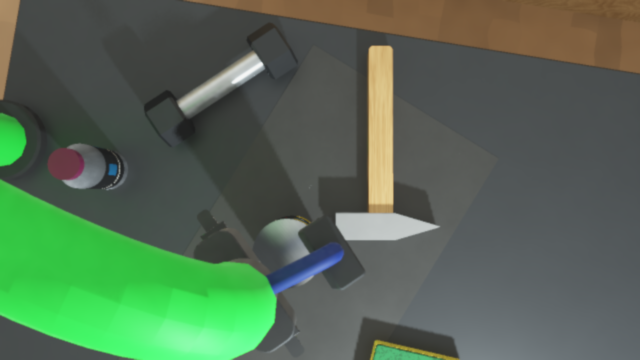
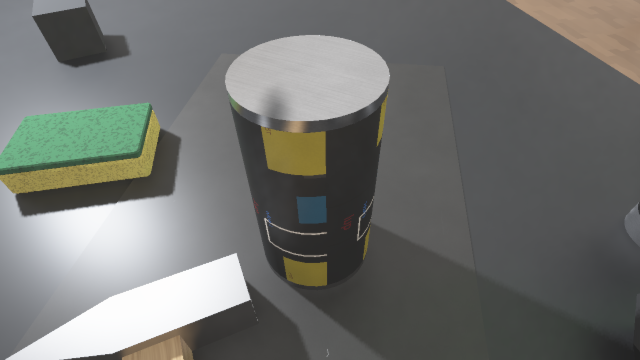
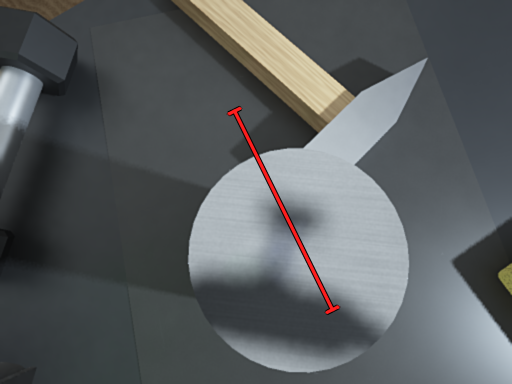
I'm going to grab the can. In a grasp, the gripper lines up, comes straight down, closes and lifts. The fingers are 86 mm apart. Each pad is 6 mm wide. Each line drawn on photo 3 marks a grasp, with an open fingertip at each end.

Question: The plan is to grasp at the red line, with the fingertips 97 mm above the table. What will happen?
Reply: A finger hits the can on the way in.
